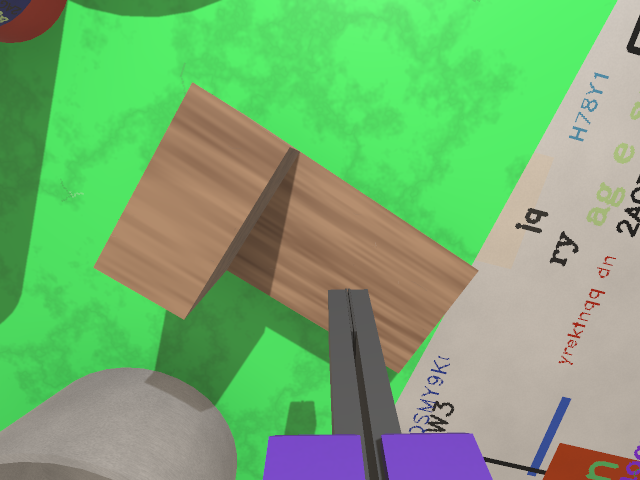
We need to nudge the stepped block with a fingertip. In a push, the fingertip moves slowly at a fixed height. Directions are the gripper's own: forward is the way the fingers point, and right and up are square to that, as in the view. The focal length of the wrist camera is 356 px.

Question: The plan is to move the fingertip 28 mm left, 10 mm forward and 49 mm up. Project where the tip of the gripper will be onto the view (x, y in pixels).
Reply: (246, 147)

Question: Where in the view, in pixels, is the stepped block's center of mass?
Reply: (286, 231)

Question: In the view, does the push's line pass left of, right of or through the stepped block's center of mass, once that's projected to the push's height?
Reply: Right of it

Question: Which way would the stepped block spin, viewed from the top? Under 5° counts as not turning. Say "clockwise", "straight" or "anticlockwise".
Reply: anticlockwise

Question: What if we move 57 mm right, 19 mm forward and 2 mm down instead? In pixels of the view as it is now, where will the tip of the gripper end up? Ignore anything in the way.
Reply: (501, 284)

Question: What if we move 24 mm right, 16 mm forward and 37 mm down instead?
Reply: (403, 365)

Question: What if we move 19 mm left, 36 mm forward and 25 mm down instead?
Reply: (297, 311)

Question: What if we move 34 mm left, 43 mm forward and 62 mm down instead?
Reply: (269, 365)

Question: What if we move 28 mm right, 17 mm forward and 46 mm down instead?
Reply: (411, 380)

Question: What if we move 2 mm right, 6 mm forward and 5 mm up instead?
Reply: (353, 289)
